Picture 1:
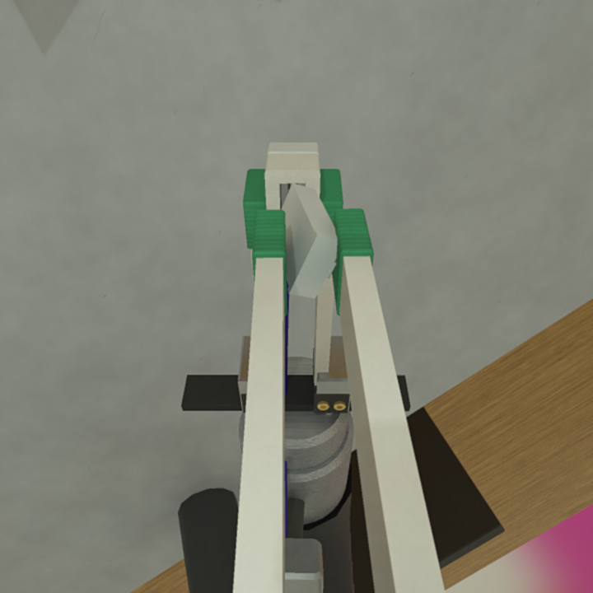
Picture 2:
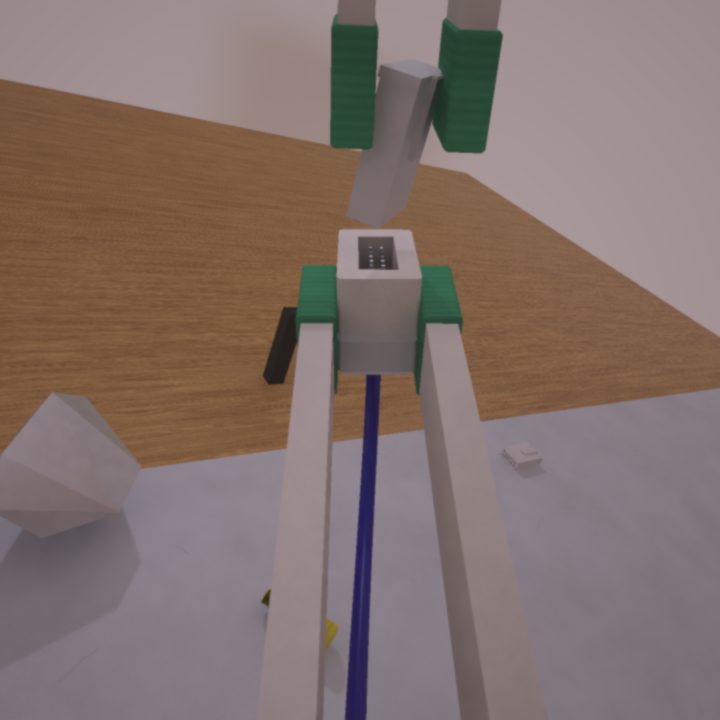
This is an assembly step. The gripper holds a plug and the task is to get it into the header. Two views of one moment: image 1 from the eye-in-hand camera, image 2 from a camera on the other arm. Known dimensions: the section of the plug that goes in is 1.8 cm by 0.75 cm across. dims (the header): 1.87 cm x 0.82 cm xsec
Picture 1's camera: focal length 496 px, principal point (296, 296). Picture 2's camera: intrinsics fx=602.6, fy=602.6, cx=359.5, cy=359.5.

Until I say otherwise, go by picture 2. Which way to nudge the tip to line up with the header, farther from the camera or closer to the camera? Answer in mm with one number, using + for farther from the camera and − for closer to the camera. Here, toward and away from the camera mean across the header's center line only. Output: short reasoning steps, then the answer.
Picture 2: tip at (377, 212), header at (377, 252)
Picture 1: tip at (292, 211), header at (292, 210)
Let g be the gap along the axis, d the offset away from picture 2's camera, and s the offset to the right in picture 2
s ≈ -0.2 mm
In picture 2 it looks 8.5 mm out along the axis: 0.93 g + 0.38 d = 8.5
In picture 1 it looks 0.3 mm out along the axis: 0.48 g - 0.88 d + 0.01 s = 0.3
Solving: g = 7.6 mm, d = 3.8 mm
So: -3.8
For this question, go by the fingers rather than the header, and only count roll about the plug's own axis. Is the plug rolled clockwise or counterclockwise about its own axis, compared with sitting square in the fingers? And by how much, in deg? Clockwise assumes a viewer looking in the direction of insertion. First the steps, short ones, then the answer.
Across its tip, its midline runs from (361, 206) to (393, 218)
Square in the fingers, that would run from (360, 208) to (394, 216)
So it's rolled about 23° clockwise
So: 23° clockwise
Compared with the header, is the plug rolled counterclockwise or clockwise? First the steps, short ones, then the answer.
Across its tip, its midline runs from (361, 206) to (393, 218)
Matched to the header, that would run from (360, 208) to (394, 216)
So it's rolled about 22° clockwise
So: Clockwise
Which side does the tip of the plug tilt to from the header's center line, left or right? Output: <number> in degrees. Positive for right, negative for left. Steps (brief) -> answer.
Tip at (377, 212)
20 mm back along its center line: (403, 118)
If it were straight, that would be at (379, 114)
The difference has a component of 23.2 px right
At about 5.05 px/mm, that's 23.2 / 5.05 = 4.6 mm
Its back end leans asin(4.6 / 20) = 13° that way, so its tip points left
So: -13
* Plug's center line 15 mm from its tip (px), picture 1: (303, 238)
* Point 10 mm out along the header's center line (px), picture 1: (292, 225)
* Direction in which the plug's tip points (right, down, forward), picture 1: [-0.22, -0.64, 0.74]
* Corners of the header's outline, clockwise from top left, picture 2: (357, 236), (393, 236), (398, 269), (358, 269)
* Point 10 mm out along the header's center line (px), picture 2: (378, 207)
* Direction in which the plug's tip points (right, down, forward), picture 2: [-0.24, 0.80, 0.56]
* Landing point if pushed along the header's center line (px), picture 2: (376, 245)
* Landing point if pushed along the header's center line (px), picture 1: (292, 199)
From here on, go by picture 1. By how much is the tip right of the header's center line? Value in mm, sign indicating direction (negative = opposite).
-0.1
